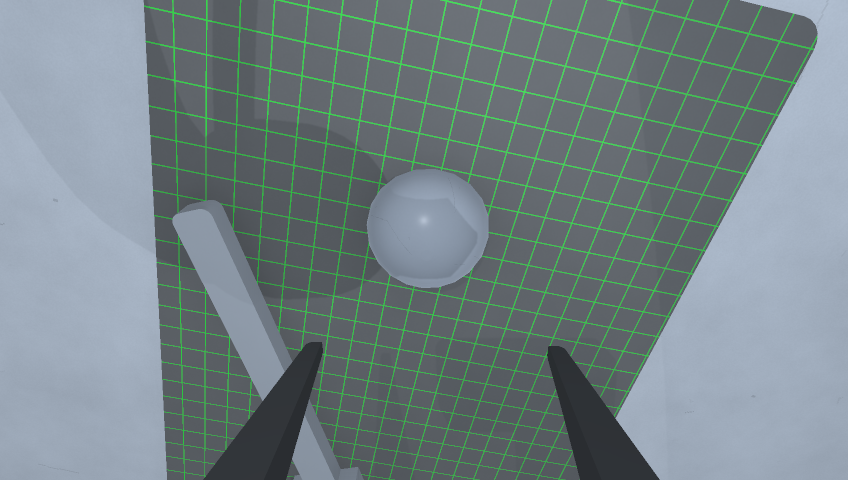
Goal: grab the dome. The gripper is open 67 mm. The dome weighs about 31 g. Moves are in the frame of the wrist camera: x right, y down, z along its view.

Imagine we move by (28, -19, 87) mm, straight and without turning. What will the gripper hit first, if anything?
The dome

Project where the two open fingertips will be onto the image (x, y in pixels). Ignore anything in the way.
(419, 265) and (558, 267)

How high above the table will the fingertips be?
7 mm

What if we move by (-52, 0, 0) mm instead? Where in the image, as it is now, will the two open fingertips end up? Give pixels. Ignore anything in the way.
(148, 346) and (371, 350)

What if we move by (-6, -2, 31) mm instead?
(323, 321) and (507, 324)

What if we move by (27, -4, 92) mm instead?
(417, 296) and (553, 298)

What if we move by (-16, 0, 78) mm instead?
(323, 308) and (468, 310)

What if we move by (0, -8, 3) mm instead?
(324, 317) and (545, 321)

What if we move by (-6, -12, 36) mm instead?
(327, 292) and (505, 295)

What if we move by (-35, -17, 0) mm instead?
(207, 290) and (430, 293)
